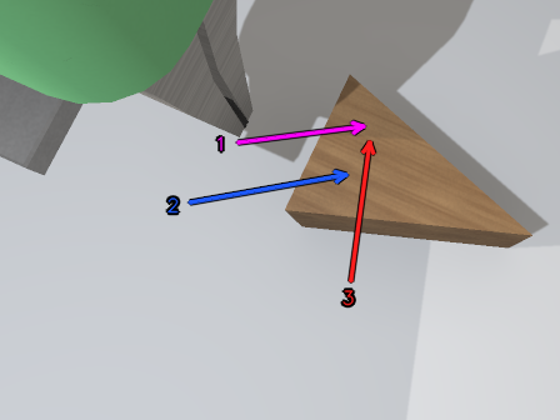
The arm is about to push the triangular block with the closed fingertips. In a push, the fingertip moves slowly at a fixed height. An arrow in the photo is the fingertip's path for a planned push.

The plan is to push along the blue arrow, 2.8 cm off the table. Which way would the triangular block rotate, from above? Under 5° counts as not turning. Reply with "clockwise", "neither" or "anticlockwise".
neither
